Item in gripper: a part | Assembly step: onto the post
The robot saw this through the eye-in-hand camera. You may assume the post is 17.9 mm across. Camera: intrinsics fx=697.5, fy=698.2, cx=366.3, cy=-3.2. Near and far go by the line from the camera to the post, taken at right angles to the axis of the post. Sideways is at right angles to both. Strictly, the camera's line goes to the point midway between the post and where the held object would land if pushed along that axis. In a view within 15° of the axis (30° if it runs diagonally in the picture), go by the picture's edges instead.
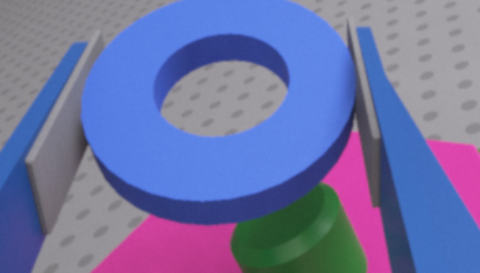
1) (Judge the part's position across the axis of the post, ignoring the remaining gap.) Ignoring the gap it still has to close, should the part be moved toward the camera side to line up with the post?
Yes

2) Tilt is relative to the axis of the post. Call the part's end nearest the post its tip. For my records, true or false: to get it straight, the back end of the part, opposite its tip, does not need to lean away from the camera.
False

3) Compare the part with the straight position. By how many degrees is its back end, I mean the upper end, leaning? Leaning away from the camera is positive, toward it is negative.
-27°

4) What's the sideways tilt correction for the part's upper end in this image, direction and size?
Left, 11°

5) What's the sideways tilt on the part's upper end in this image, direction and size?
Right, 11°

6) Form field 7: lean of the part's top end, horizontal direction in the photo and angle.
Right, 11°
